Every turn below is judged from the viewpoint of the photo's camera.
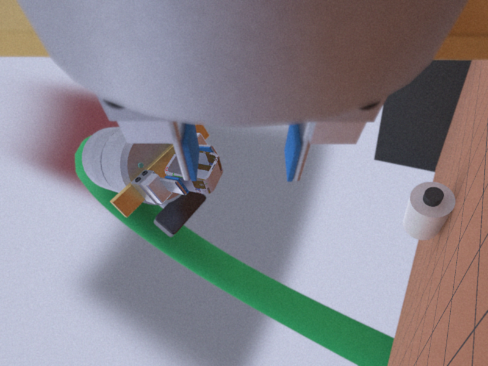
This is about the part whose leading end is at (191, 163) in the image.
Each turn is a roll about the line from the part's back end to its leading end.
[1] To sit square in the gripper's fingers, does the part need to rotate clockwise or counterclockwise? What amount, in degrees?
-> 15° clockwise
